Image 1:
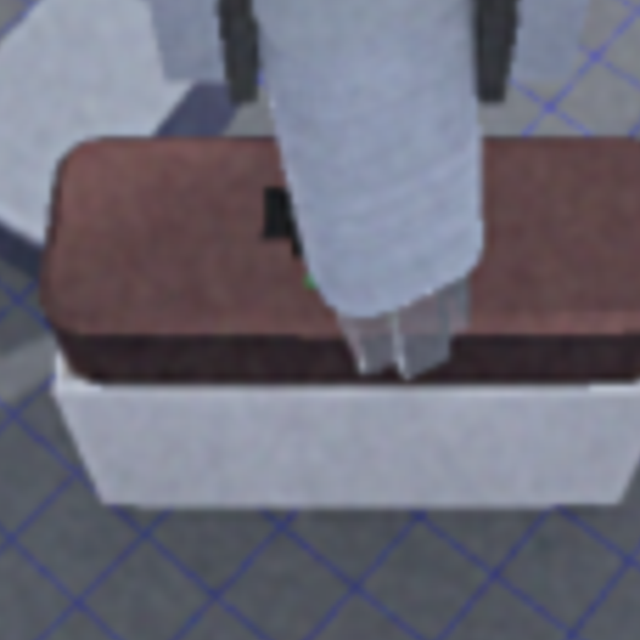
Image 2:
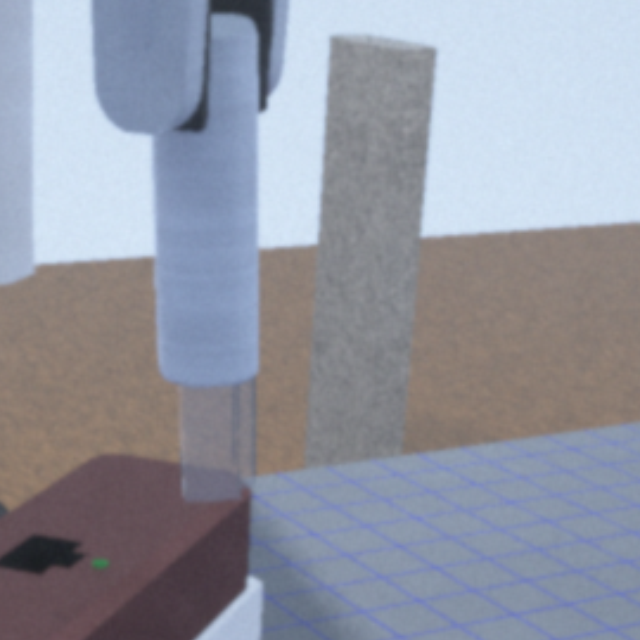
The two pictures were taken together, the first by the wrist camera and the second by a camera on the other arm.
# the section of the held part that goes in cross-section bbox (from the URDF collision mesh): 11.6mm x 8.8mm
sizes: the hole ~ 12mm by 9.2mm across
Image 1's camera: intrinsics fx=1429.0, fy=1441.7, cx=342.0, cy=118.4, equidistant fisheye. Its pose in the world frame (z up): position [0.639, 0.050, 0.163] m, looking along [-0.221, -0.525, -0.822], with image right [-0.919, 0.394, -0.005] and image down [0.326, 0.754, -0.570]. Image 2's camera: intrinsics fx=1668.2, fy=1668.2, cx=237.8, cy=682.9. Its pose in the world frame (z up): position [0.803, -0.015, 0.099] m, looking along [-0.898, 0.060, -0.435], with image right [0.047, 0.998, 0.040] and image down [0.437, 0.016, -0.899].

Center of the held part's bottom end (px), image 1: (404, 326)
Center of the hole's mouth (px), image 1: (315, 213)
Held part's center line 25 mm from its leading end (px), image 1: (387, 192)
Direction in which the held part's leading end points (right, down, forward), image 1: [0.10, 0.58, 0.81]
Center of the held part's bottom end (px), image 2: (209, 482)
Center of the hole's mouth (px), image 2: (37, 553)
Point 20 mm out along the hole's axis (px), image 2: (35, 395)
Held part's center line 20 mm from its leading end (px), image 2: (206, 323)
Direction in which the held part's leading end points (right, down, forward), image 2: [0.01, 0.86, 0.51]
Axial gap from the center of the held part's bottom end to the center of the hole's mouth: 9.3 mm
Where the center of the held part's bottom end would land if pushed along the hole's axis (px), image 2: (207, 553)
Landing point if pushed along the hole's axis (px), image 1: (401, 365)
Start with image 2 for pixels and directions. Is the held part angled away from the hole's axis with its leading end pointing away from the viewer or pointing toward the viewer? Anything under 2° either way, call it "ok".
Away
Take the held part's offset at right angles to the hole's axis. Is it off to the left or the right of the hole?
right
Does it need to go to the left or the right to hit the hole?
left
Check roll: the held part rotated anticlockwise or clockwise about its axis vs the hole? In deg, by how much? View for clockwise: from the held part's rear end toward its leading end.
25° anticlockwise
